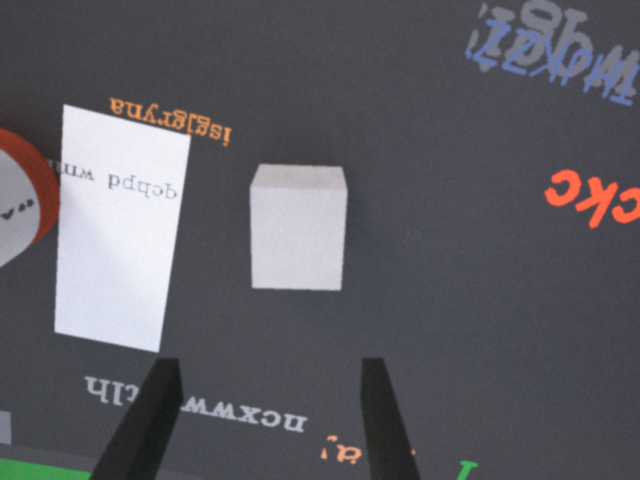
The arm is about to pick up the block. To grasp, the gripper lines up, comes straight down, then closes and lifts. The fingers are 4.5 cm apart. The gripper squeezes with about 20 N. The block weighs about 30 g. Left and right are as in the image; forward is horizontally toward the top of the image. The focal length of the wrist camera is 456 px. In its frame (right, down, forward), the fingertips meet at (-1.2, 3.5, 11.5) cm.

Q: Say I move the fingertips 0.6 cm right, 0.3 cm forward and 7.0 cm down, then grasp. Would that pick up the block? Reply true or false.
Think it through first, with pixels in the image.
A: Open fingertips: (243, 251) and (358, 251)
Their height above the table: 0.8 cm
Way in: clear.
The fingers overlap it by 2.2 cm from their tips.
Width at the pads: 3.0 cm
Once gripped, the pads press on it head-on.
Weight: about 30 g
Center of mass: (298, 224), 1.5 cm horizontally from the middle of where it's gripped
The pads can hold that.
Answer: true
